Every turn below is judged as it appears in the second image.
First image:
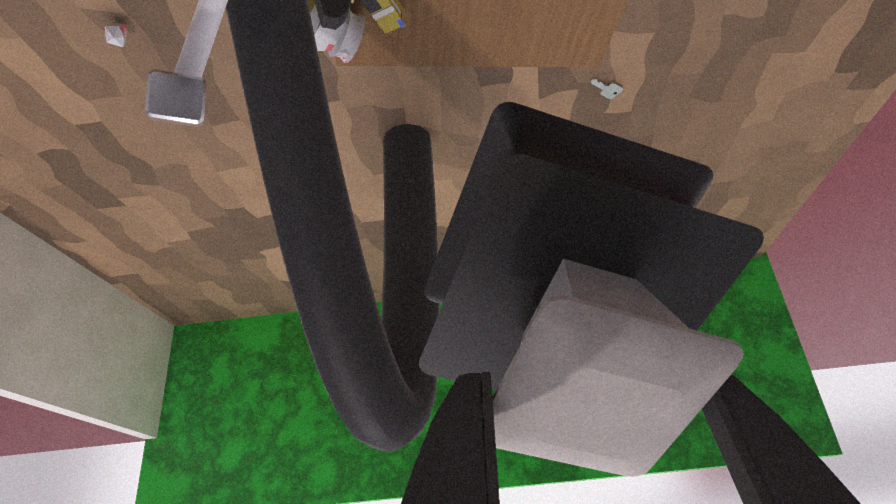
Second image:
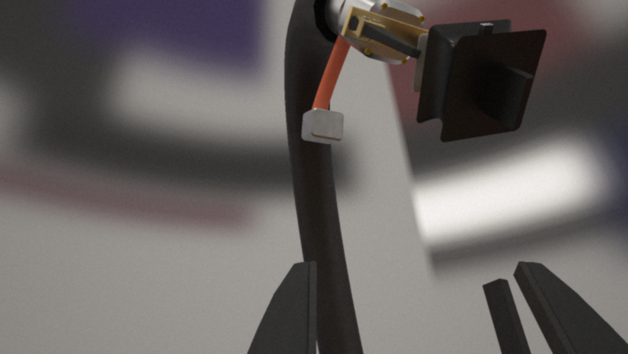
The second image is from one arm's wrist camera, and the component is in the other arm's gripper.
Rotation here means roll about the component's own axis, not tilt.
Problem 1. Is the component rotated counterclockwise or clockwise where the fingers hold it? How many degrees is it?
counterclockwise, 18°
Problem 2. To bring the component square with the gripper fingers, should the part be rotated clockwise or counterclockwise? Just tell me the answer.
clockwise
